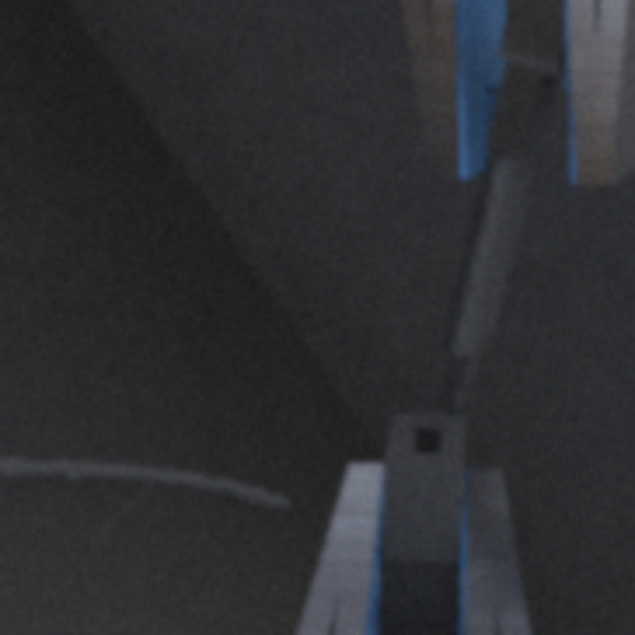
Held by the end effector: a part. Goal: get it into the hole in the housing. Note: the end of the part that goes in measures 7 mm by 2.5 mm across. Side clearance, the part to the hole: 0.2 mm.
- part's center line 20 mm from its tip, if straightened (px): (458, 234)
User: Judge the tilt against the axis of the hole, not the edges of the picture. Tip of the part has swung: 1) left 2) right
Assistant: 1
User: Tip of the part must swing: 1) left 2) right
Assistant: 2
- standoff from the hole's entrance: 0.0022 m
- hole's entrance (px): (427, 438)
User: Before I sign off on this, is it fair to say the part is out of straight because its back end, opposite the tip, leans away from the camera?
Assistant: No
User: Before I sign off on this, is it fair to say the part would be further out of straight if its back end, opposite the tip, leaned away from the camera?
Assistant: No
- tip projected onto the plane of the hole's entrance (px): (452, 417)
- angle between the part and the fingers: 18 degrees
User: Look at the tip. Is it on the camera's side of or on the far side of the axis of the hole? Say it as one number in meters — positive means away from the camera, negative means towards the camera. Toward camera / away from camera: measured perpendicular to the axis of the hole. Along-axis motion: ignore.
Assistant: 0.0059
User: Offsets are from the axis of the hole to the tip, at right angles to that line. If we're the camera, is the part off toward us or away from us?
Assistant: away from us
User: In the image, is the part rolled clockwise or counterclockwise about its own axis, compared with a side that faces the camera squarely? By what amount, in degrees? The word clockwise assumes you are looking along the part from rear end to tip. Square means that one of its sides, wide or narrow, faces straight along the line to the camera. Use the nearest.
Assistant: Can't tell exactly from this view: probably between 17 degrees clockwise and 12 degrees counterclockwise. I'd look again from closer, or from another side.
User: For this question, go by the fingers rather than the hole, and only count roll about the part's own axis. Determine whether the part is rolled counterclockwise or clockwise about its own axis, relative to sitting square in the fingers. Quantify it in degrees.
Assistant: Hard to tell from this view: probably between 20 degrees clockwise and 9 degrees counterclockwise. I'd look again from closer, or from another side.
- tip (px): (452, 399)
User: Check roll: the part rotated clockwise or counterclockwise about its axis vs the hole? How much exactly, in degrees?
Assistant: Hard to tell from this view: probably between 21 degrees clockwise and 8 degrees counterclockwise. A closer look or another angle would help.
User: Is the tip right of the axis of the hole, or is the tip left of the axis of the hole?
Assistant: right
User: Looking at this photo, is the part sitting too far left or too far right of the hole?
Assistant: It's sitting too far right.
